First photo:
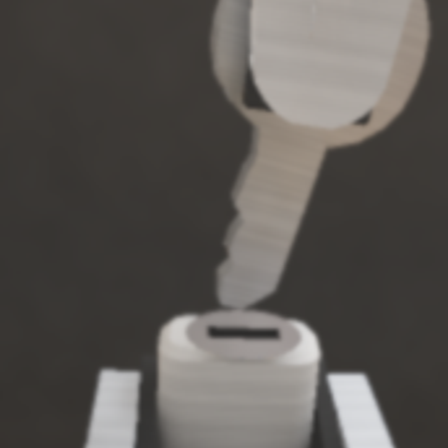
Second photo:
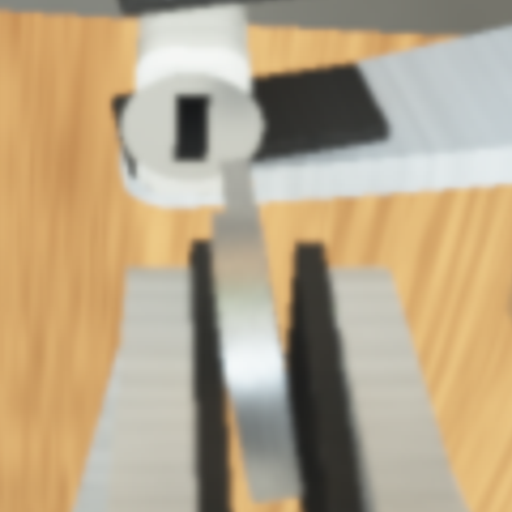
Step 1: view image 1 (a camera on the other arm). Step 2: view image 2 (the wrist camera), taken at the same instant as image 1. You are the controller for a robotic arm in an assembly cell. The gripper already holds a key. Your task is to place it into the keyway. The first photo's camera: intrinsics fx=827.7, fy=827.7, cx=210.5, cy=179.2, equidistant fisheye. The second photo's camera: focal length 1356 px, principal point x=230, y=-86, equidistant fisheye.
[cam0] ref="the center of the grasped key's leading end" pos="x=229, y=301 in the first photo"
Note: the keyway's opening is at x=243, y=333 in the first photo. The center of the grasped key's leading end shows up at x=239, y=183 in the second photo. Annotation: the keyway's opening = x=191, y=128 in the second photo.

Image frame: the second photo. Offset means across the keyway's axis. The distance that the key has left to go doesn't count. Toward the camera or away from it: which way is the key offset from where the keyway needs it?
Away
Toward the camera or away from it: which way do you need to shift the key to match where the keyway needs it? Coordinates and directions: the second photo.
Toward
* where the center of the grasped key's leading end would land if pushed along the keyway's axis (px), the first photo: x=227, y=349
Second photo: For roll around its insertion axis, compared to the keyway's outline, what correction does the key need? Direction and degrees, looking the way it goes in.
Clockwise 10°
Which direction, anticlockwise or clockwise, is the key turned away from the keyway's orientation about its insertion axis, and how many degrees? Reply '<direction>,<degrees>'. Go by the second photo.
anticlockwise,10
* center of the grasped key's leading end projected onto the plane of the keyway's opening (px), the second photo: x=237, y=144
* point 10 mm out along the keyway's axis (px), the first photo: x=248, y=255
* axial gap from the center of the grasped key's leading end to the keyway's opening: 6.0 mm
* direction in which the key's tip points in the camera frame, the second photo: [-0.04, -0.25, 0.97]
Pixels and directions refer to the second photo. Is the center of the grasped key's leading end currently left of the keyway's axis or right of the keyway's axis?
right
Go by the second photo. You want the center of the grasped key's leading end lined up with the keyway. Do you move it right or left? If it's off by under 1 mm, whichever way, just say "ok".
left
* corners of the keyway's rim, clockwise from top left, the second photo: x=175, y=92, x=210, y=93, x=207, y=162, x=173, y=161
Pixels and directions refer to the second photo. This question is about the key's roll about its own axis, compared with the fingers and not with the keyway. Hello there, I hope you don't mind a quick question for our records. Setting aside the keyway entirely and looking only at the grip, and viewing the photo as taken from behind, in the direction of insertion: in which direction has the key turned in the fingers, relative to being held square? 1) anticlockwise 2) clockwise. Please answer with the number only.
1
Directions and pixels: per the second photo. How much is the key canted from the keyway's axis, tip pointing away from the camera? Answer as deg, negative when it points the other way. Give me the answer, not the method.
15
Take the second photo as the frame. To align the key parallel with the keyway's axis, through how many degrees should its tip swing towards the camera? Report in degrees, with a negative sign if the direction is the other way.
15
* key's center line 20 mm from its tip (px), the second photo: x=249, y=284
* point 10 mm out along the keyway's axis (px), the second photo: x=192, y=193
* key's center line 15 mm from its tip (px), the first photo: x=273, y=177
